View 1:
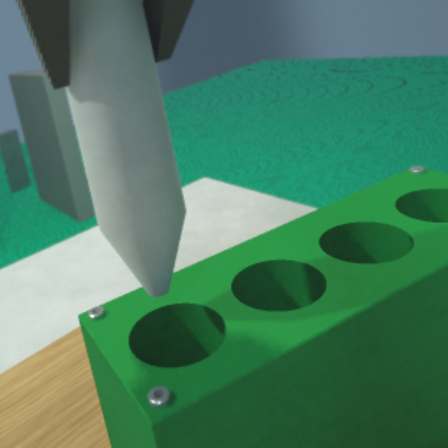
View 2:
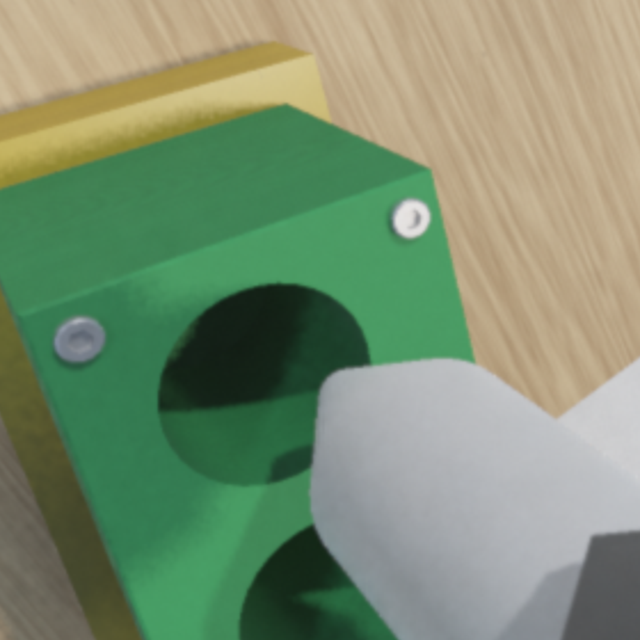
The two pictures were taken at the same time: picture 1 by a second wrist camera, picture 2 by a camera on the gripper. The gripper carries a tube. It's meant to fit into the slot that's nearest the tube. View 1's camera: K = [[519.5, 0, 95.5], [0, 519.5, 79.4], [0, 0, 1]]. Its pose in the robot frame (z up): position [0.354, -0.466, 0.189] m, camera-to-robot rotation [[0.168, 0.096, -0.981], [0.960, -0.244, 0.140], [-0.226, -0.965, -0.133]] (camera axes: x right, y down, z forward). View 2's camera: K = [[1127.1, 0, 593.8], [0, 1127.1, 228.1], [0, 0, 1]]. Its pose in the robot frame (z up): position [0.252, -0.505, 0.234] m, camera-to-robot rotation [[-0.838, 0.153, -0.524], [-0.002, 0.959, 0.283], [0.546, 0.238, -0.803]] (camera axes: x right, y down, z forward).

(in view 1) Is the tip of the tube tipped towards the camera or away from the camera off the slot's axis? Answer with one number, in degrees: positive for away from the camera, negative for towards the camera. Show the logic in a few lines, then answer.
Tip at [158, 290]
50 mm back along its center line: [124, 138]
If it were straight, that would be at [123, 139]
The difference has a component of 0.5 px away from the camera
At about 0.85 px/mm, that's 0.5 / 0.85 = 0.6 mm
Its tail end leans asin(0.6 / 50) = 1° that way, so its tip points towards the camera
Final answer: -1

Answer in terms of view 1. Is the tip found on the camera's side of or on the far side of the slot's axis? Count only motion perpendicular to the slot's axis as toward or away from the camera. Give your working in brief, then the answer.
View 1: tip at [158, 290], slot at [176, 332]
View 2: tip at [343, 393], slot at [269, 386]
Let g be the gap along the axis, d the offset away from view 1's camera, and s the offset to the right in view 1
s ≈ -2.5 mm
In view 1 it looks 12.5 mm out along the axis: 0.82 g + 0.57 d = 12.5
In view 2 it looks 6.4 mm across the axis (right is positive): 0.74 d - 0.67 s = 6.4
Solving: g = 10.8 mm, d = 6.4 mm
Final answer: Far side

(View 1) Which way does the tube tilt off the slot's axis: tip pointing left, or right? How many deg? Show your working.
Tip at [158, 290]
50 mm back along its center line: [124, 138]
If it were straight, that would be at [123, 139]
The difference has a component of 0.9 px right
At about 3.32 px/mm, that's 0.9 / 3.32 = 0.3 mm
Its tail end leans asin(0.3 / 50) = 0° that way
Final answer: 0°

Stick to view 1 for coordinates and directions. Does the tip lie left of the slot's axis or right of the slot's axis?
Left

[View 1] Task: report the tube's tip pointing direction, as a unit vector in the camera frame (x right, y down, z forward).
[0.22, 0.97, 0.12]

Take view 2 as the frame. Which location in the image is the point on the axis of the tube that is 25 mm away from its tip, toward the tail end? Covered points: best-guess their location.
[424, 470]

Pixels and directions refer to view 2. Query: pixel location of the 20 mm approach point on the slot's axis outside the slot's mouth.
[320, 442]

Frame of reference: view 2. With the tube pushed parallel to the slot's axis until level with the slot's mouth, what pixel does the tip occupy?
[315, 366]

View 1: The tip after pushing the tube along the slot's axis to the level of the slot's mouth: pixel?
[165, 321]

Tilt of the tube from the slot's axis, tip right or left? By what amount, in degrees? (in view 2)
1° left
